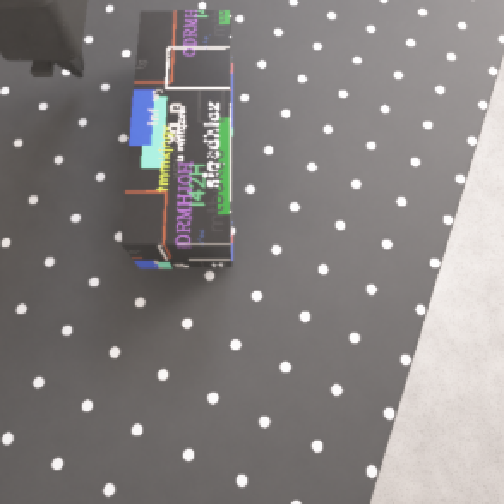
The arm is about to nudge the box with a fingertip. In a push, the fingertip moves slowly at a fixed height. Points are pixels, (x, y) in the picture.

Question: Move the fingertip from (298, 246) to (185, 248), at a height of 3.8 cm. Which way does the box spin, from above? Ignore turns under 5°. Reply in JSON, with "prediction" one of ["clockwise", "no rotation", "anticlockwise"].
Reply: {"prediction": "clockwise"}
